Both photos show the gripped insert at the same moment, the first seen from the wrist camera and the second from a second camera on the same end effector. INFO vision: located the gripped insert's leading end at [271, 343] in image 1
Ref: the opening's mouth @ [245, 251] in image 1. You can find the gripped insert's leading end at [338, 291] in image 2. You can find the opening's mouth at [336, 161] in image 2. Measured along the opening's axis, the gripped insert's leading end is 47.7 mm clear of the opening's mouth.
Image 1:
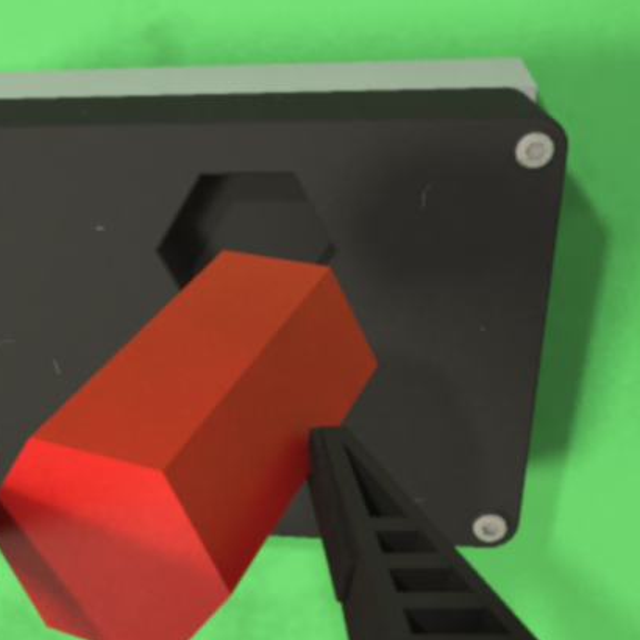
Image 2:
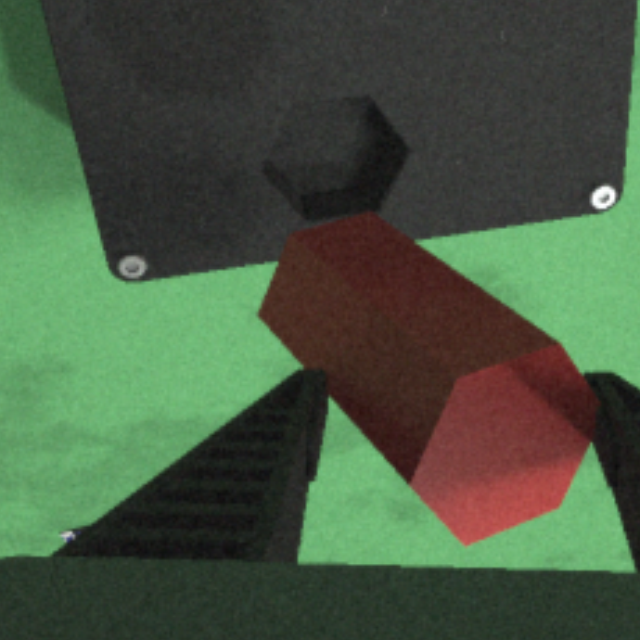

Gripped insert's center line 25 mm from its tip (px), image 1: [201, 430]
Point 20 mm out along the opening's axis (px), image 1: [239, 284]
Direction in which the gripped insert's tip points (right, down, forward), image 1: [0.49, -0.48, 0.73]
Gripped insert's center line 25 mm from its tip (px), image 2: [408, 354]
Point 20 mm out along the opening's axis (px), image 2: [350, 208]
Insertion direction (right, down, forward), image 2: [-0.13, -0.53, 0.84]
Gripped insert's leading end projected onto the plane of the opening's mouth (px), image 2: [307, 165]
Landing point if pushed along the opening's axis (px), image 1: [280, 252]
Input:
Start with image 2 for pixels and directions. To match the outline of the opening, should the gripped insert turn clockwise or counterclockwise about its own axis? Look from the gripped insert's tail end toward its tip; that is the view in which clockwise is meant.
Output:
Counterclockwise
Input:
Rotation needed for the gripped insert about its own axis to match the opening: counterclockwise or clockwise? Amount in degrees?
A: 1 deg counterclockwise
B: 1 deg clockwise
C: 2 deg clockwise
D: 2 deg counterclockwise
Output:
D
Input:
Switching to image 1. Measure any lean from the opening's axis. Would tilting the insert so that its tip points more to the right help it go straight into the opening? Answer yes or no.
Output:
no
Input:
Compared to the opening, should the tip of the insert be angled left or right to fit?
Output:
Left.
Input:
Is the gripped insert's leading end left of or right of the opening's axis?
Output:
Right
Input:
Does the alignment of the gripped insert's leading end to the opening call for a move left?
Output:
Yes
